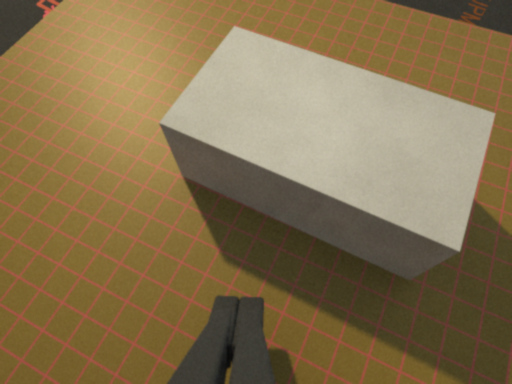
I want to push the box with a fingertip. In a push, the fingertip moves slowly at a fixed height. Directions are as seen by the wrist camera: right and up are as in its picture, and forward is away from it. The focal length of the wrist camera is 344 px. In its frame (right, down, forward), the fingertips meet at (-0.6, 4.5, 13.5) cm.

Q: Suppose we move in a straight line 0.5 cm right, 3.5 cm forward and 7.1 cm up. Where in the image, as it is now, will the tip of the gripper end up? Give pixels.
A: (253, 139)

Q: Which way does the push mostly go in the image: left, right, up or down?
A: up

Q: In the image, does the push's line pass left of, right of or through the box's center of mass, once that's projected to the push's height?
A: Left of it

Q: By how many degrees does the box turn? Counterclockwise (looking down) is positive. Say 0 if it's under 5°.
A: -29

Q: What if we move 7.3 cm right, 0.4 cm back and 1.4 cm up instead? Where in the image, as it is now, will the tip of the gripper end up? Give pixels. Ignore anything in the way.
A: (430, 273)

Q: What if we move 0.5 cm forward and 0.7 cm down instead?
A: (240, 320)
